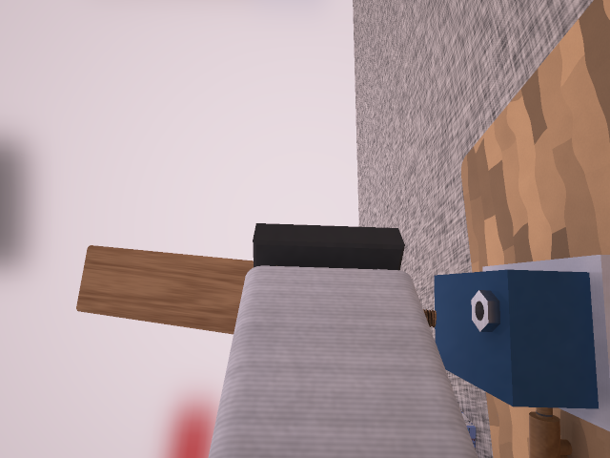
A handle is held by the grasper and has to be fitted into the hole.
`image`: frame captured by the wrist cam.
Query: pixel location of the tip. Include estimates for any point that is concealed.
(435, 319)
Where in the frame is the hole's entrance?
(479, 310)
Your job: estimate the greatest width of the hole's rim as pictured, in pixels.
20 px
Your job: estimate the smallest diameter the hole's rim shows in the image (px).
9 px
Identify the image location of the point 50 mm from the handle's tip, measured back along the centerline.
(290, 301)
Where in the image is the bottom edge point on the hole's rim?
(480, 320)
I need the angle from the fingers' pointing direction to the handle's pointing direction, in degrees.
102°
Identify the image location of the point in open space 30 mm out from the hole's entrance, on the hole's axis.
(393, 308)
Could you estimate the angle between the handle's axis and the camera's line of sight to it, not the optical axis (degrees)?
82°
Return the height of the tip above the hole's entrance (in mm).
17 mm
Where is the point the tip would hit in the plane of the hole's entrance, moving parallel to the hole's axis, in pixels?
(484, 320)
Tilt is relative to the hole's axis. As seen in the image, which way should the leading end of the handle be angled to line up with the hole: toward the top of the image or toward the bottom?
top
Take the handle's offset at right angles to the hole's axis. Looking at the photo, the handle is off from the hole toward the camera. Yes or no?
Yes
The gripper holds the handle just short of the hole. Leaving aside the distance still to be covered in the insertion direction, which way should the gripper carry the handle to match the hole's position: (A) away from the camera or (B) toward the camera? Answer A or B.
A
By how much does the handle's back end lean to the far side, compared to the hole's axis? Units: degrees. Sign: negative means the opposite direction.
11
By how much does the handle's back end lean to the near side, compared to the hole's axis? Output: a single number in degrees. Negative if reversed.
-11
